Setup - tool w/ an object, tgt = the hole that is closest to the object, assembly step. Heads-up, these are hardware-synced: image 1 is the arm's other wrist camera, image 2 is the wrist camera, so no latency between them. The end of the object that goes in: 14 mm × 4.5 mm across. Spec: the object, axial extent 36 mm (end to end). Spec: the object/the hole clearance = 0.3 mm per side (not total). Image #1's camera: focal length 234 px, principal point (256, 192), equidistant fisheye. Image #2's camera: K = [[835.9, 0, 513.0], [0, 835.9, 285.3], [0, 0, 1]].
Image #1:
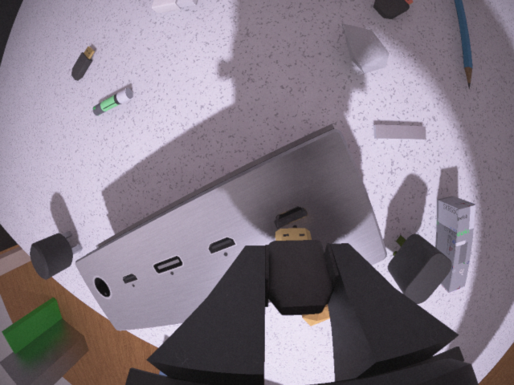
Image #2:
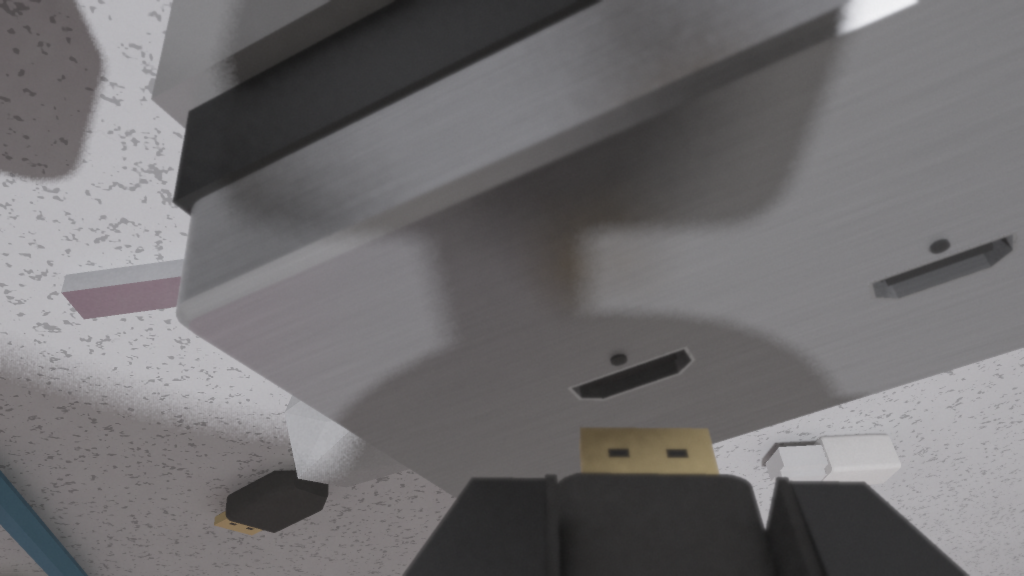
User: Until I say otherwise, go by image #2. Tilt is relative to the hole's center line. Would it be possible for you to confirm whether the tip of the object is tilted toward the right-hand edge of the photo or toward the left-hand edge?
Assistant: It is tilted toward the right-hand edge.
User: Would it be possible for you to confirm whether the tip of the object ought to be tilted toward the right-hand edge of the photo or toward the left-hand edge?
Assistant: It ought to be tilted toward the left-hand edge.
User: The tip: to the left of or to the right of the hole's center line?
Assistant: left
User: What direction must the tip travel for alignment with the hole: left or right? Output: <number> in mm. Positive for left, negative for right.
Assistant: -1
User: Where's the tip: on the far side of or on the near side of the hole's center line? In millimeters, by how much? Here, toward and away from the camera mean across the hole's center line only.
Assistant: 4 mm to the near side
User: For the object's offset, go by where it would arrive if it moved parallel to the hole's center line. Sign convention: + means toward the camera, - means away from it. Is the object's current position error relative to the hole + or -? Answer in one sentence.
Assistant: The error is +.
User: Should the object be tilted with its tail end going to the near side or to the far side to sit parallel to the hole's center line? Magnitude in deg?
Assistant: 22° to the far side
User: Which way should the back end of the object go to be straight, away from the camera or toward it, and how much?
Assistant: Away from the camera, 22 degrees.
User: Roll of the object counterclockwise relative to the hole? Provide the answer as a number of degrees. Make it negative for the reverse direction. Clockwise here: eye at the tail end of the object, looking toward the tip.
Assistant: -27
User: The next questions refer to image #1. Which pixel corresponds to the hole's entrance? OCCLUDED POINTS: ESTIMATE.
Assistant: (290, 216)
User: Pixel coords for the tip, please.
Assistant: (292, 232)
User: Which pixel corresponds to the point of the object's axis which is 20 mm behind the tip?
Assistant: (297, 270)
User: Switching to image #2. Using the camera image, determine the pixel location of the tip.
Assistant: (642, 441)
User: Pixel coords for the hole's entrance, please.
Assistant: (633, 377)
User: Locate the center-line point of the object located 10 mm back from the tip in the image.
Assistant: (652, 508)
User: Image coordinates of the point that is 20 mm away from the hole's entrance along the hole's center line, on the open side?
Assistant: (671, 535)
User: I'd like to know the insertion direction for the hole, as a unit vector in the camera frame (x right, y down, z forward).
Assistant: [-0.12, -0.79, 0.60]
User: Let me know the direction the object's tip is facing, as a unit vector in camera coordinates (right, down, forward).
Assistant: [0.03, -0.52, 0.85]
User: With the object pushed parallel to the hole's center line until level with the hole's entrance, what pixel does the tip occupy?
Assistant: (624, 363)
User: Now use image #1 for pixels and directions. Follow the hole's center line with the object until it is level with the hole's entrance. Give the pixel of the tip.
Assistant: (293, 224)
